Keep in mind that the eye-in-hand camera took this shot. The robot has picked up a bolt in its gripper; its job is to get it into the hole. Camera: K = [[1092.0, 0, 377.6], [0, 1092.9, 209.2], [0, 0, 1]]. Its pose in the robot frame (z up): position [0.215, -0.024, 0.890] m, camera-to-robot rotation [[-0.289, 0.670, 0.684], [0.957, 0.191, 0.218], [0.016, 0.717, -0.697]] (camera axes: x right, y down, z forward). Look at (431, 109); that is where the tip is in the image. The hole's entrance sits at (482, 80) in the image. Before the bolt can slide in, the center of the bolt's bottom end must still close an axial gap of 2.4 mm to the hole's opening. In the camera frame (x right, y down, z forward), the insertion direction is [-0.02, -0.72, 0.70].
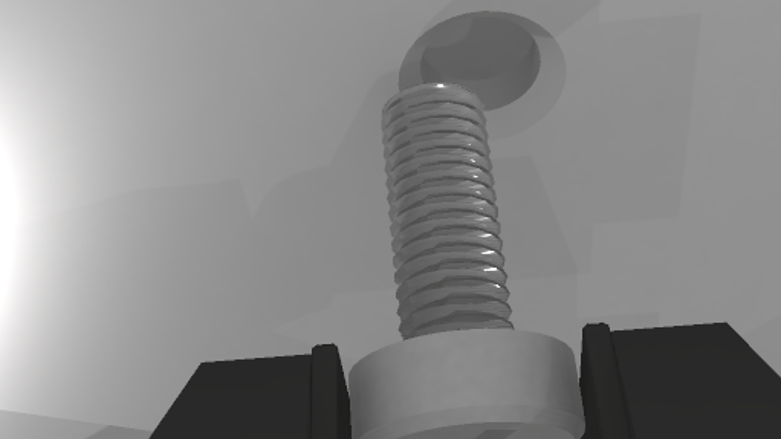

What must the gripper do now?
Tilt the bolt's tail end 17 deg closer to the camera, pivoting on its tip. Shift the bolt 4.1 mm right. Then slide it straight in.
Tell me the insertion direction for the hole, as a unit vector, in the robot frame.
[0.00, 0.00, -1.00]
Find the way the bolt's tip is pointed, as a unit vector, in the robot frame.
[-0.25, -0.14, -0.96]
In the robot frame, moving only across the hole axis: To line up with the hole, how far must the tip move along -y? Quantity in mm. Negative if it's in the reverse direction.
-3.6
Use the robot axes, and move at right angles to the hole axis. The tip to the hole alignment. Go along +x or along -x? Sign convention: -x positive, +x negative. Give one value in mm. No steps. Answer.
1.9
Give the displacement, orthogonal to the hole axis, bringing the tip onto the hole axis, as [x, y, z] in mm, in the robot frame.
[-1.9, 3.6, 0.0]
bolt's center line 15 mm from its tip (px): (451, 290)
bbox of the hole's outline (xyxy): [421, 30, 543, 125]
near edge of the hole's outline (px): (478, 31)
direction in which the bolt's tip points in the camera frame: [-0.07, -0.88, 0.46]
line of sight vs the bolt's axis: 57 deg
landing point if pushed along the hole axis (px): (430, 88)
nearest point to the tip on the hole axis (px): (484, 100)
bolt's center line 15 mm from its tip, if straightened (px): (442, 256)
